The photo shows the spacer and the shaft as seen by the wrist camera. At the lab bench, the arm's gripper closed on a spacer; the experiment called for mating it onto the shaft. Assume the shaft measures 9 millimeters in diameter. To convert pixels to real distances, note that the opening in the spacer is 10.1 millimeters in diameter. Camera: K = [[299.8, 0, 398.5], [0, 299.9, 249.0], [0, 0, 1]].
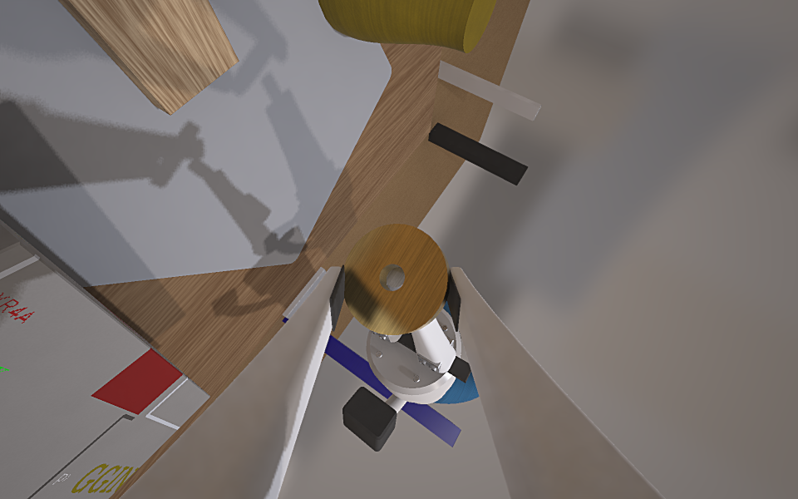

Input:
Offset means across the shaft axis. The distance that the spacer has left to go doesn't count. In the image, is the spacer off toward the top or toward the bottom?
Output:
Bottom

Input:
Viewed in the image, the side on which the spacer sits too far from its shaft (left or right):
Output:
Right

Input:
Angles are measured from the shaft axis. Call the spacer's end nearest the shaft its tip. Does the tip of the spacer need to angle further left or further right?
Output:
Further left
